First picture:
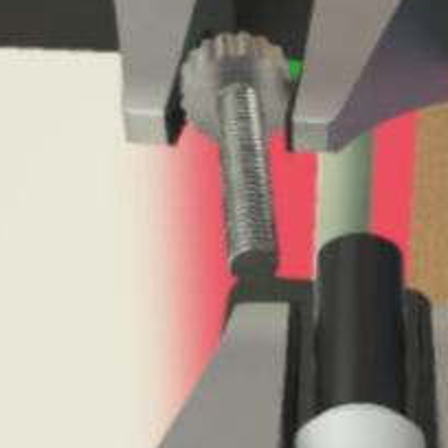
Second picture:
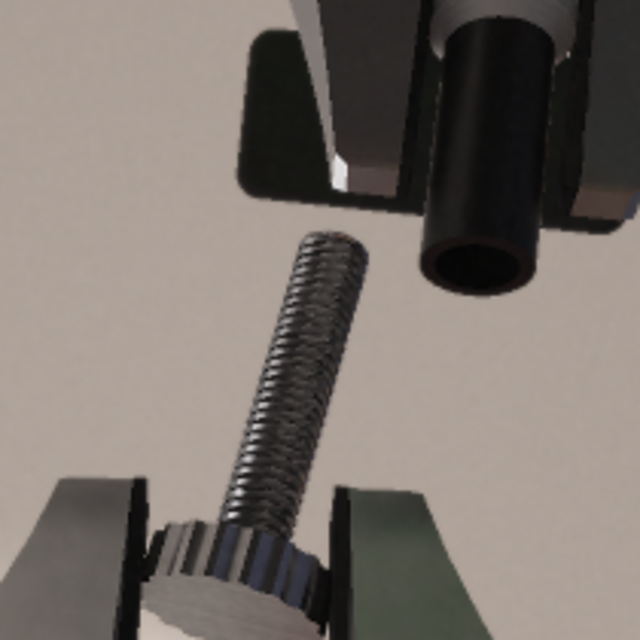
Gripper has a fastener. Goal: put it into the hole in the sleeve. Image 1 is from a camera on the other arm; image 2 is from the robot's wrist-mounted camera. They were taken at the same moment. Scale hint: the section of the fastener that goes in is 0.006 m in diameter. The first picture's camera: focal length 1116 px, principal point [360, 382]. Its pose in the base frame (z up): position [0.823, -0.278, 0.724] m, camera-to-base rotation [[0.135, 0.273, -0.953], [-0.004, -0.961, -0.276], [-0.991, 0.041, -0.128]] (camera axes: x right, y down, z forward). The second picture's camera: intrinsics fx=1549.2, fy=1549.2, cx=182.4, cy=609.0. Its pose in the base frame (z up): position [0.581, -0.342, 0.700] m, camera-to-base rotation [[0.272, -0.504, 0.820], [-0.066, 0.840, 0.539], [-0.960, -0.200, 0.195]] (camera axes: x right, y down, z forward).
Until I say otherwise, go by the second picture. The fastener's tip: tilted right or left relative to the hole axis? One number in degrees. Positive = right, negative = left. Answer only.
+7
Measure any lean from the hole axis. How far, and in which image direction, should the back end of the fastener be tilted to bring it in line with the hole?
7° to the right
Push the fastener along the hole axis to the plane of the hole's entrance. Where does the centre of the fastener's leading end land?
[337, 235]
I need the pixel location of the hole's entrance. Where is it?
[477, 267]
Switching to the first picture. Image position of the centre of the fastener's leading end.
[254, 266]
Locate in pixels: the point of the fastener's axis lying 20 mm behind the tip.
[243, 146]
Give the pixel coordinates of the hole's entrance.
[360, 261]
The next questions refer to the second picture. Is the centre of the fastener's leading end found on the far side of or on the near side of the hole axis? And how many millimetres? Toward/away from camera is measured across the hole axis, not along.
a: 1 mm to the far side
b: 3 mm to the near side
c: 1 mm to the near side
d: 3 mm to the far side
b
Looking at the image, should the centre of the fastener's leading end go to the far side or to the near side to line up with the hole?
Far side
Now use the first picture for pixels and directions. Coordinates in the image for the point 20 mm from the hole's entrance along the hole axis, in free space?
[360, 130]
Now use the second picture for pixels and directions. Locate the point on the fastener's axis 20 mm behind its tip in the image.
[272, 466]
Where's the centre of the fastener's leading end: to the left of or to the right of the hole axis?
Left
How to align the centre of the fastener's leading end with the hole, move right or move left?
Right
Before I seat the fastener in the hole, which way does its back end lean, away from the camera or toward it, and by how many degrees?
Toward the camera, by 4 degrees.
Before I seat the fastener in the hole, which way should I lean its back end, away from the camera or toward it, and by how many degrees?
Away from the camera, by 4 degrees.
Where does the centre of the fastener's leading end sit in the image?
[334, 251]
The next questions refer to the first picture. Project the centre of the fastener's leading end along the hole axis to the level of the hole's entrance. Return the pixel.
[253, 276]
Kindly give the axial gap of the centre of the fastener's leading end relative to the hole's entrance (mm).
1 mm
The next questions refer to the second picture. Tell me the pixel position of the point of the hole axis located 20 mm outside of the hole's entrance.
[453, 492]
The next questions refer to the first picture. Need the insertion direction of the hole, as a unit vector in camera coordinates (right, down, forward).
[0.00, 0.83, -0.56]
